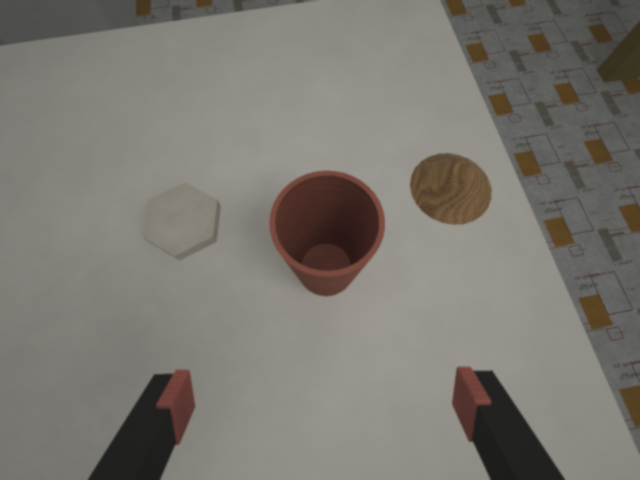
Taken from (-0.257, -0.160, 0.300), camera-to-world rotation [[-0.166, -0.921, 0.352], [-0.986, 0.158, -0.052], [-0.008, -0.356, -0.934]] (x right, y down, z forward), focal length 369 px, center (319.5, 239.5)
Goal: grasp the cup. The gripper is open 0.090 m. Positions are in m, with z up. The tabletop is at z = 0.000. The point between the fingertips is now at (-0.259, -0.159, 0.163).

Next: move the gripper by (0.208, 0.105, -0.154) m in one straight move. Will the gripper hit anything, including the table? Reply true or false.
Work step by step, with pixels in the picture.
Path of the gripper's tip: (323, 386) to (171, 164)
Height above the table: 0.163 m to 0.009 m
After 0.142 m, a finger hits the cup at (282, 211).
Answer: true
